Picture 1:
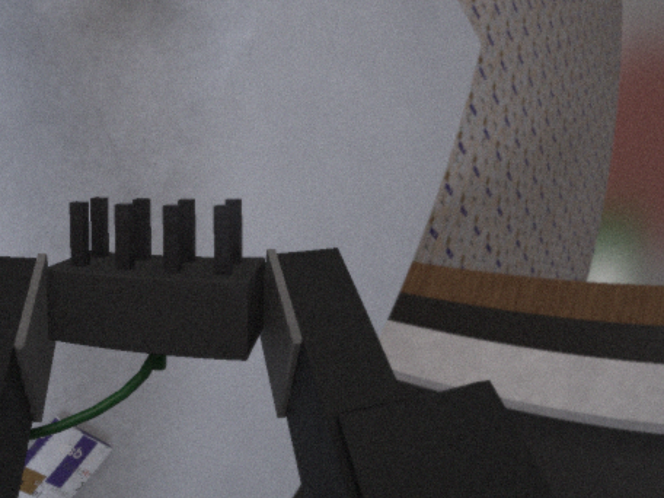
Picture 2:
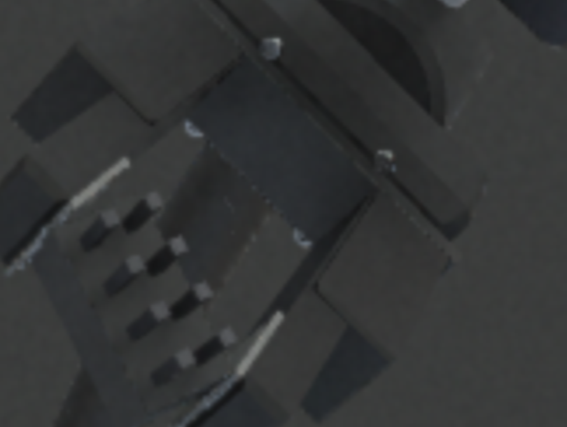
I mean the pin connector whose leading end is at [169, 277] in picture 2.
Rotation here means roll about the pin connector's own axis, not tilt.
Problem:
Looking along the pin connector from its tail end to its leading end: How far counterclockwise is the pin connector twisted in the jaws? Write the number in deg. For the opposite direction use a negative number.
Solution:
19
